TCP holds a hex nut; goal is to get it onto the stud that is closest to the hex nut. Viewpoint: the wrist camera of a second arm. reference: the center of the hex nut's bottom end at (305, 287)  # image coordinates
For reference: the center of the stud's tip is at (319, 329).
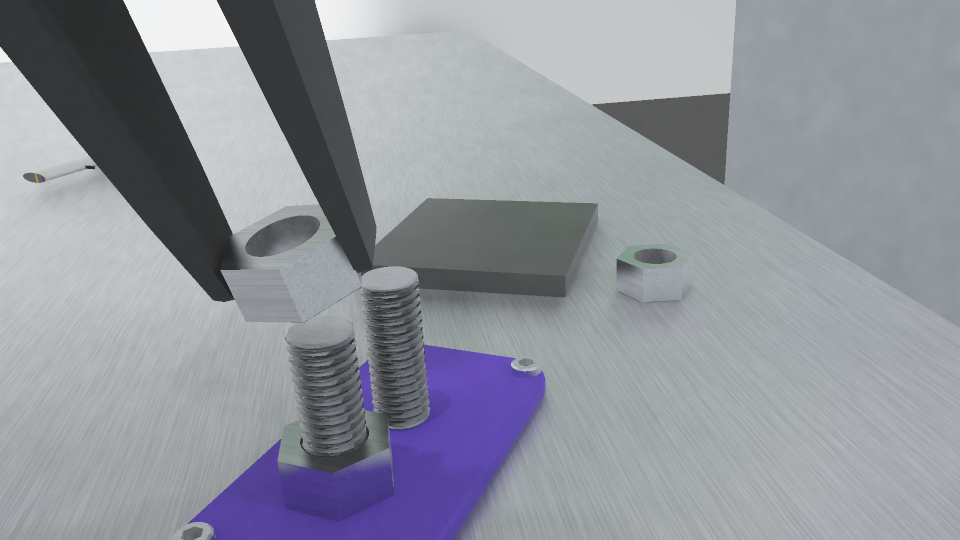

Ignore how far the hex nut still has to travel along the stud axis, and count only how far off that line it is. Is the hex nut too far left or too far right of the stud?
left
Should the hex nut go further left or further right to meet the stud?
right
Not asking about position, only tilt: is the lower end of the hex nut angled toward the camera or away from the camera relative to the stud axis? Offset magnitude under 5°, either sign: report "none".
away
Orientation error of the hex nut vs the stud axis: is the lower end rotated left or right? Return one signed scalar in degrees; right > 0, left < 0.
+13
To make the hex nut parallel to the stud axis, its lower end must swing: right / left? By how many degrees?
left, 13°
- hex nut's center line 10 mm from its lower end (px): (283, 236)
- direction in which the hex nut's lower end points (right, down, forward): [0.24, 0.82, 0.51]
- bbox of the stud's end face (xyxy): [285, 315, 353, 344]
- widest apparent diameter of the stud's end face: 69 px
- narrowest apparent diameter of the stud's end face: 28 px
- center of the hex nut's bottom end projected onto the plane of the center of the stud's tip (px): (312, 333)
